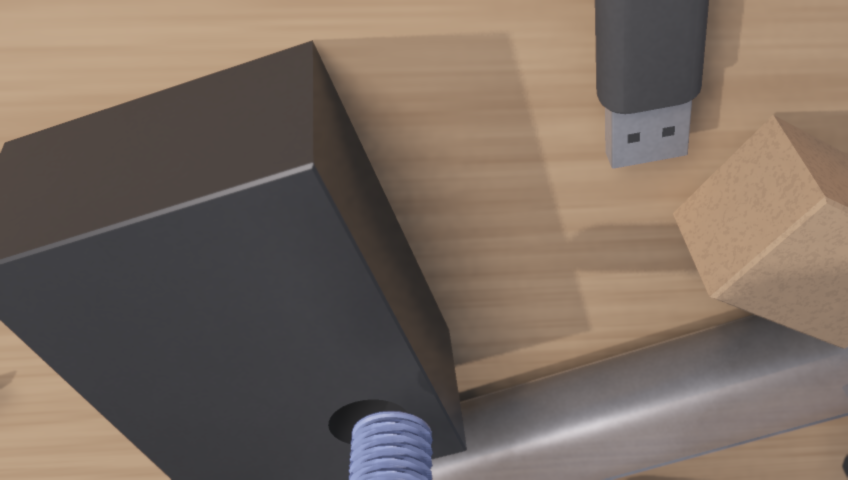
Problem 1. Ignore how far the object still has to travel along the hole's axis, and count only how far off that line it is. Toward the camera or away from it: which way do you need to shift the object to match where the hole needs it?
Away

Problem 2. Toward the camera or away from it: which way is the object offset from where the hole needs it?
Toward

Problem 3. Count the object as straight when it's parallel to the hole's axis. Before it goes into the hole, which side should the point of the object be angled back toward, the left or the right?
It should be angled back toward the left.

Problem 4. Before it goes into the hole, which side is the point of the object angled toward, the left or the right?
It's angled toward the right.

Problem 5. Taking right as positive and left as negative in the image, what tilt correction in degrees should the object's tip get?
-5°

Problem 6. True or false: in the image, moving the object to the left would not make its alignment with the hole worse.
True

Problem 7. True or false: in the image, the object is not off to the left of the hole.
True

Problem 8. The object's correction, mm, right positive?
-3 mm
